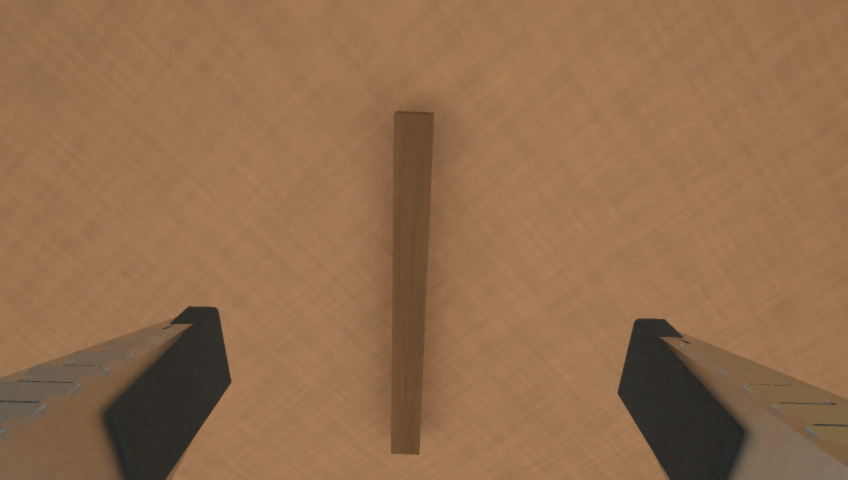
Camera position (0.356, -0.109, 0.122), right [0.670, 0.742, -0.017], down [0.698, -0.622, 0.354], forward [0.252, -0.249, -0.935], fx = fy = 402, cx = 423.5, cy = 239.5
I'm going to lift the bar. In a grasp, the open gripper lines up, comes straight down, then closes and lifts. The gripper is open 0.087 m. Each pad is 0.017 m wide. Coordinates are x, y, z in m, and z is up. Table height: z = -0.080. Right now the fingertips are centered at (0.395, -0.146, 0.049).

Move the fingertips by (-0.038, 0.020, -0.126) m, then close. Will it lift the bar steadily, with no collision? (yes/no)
yes
